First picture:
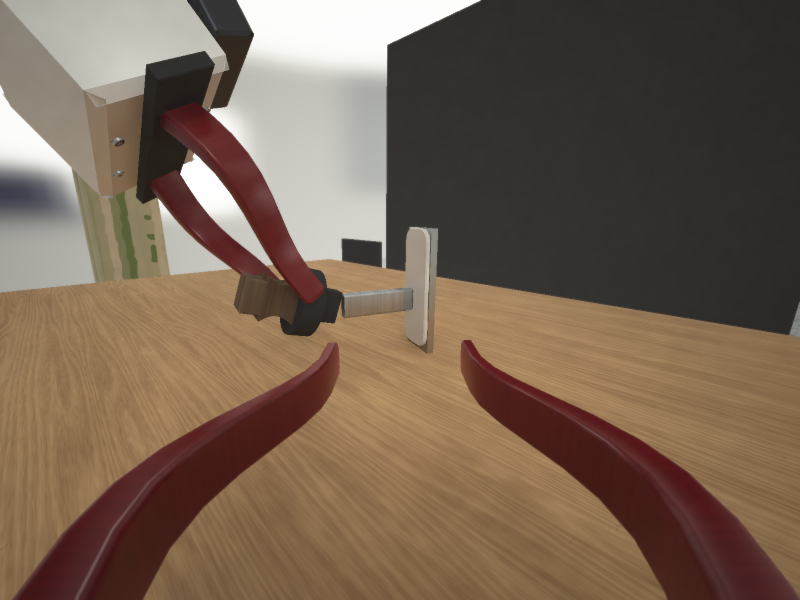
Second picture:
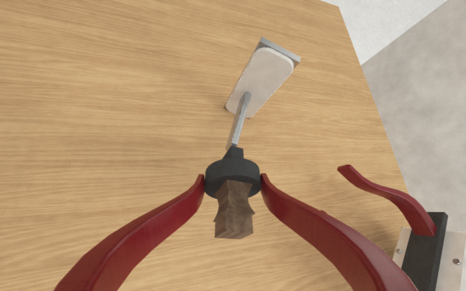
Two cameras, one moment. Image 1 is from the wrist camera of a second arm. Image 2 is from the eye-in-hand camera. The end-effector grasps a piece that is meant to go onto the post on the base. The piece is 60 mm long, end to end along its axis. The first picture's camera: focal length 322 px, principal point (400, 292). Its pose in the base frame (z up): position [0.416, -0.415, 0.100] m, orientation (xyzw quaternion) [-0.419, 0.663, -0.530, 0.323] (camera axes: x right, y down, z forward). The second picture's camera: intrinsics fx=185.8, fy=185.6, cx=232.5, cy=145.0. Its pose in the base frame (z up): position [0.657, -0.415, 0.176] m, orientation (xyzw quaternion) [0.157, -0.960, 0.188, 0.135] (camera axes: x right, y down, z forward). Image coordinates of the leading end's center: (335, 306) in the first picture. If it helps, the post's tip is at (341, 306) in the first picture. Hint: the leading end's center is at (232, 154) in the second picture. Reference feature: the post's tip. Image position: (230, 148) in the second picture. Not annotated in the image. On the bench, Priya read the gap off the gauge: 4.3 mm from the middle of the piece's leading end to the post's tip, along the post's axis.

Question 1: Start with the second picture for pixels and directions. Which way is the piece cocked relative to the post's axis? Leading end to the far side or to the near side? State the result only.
far side
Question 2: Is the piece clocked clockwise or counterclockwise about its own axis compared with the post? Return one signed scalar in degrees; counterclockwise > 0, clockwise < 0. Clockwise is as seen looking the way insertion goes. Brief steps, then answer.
Across its leading end, its midline runs from (225, 152) to (238, 155)
Matched to the post, that would run from (225, 153) to (238, 155)
So it's rolled about 2° clockwise
Answer: -2
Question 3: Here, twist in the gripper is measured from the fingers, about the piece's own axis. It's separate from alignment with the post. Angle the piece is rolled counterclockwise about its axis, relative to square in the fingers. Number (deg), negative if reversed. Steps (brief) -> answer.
Across its leading end, its midline runs from (225, 152) to (238, 155)
Square in the fingers, that would run from (225, 154) to (238, 154)
So it's rolled about 23° clockwise
Answer: -23
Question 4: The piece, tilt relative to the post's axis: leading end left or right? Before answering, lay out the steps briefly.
Leading end at (232, 154)
50 mm back along its center line: (233, 218)
If it were straight, that would be at (214, 218)
The difference has a component of 17.4 px right
At about 1.48 px/mm, that's 17.4 / 1.48 = 11.8 mm
Its tail end leans asin(11.8 / 50) = 14° that way, so its leading end points left
Answer: left
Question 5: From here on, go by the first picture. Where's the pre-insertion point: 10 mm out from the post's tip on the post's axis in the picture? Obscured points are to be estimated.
(326, 307)
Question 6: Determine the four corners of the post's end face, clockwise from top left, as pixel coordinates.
(340, 295), (341, 296), (341, 316), (340, 315)
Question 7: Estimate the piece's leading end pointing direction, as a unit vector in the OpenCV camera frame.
[0.76, 0.16, 0.63]
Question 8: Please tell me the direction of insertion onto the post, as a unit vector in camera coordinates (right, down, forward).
[0.90, -0.09, 0.43]
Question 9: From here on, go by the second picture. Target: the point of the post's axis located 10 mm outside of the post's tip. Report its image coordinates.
(227, 160)
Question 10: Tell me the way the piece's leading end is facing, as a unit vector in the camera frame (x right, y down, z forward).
[-0.02, -0.80, 0.60]
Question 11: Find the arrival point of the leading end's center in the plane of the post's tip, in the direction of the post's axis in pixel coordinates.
(233, 149)
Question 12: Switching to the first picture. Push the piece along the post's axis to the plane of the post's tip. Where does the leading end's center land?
(341, 305)
